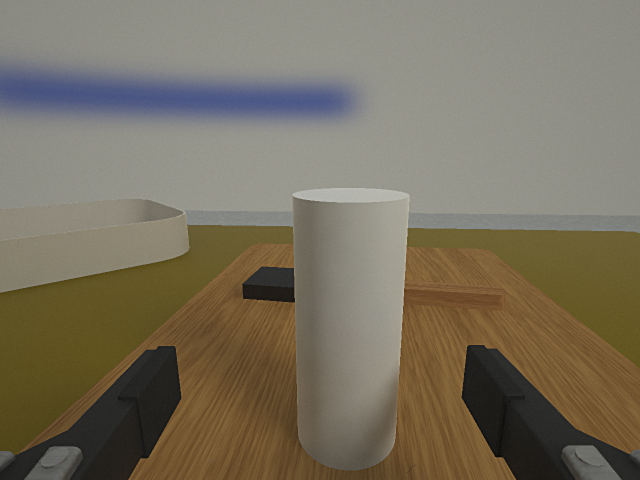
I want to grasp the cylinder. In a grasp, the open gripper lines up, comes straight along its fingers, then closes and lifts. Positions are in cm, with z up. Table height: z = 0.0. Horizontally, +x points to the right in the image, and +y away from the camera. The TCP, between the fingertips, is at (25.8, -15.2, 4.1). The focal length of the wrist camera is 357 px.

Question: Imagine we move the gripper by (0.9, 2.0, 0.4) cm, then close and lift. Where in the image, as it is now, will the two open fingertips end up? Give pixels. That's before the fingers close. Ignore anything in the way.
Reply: (222, 331) and (469, 331)

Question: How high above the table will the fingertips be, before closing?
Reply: 4.5 cm

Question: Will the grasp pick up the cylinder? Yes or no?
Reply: Yes

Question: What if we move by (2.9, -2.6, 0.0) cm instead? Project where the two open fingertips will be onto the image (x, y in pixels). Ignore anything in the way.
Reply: (252, 432) and (614, 431)

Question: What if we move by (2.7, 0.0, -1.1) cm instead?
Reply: (262, 401) and (540, 400)

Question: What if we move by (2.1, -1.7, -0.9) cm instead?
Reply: (232, 436) and (558, 435)

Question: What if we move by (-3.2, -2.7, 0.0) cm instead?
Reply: (11, 439) and (377, 438)
